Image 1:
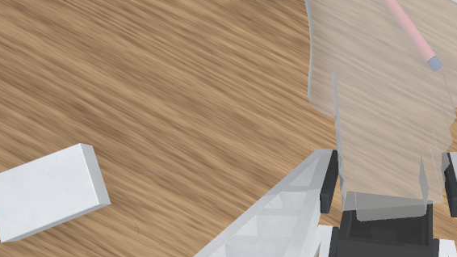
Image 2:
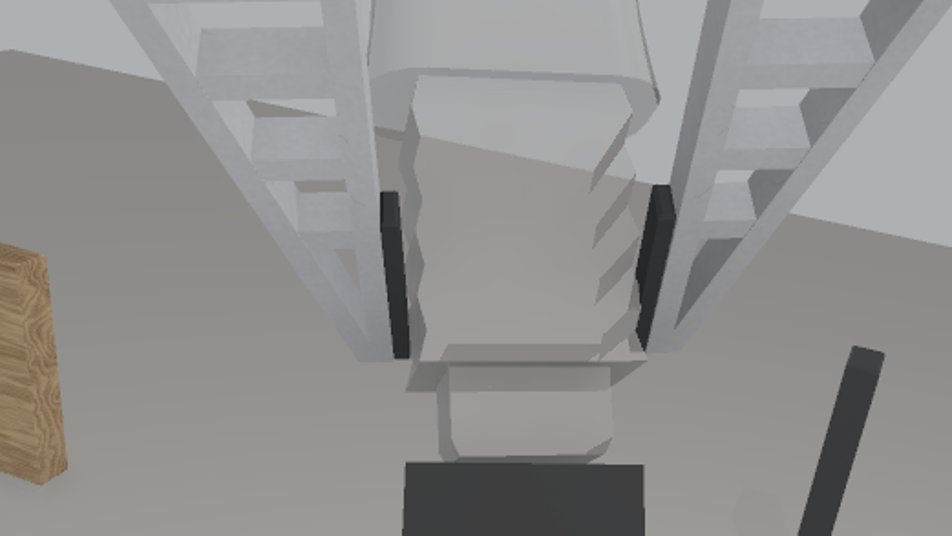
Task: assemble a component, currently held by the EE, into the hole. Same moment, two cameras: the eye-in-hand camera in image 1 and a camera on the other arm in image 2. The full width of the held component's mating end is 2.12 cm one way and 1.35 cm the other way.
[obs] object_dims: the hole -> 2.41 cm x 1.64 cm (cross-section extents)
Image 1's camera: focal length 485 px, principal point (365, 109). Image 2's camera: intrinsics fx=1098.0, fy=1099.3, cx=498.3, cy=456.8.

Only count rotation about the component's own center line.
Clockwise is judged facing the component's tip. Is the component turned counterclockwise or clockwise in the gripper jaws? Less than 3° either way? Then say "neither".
clockwise
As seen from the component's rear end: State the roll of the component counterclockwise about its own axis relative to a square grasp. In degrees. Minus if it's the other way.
8
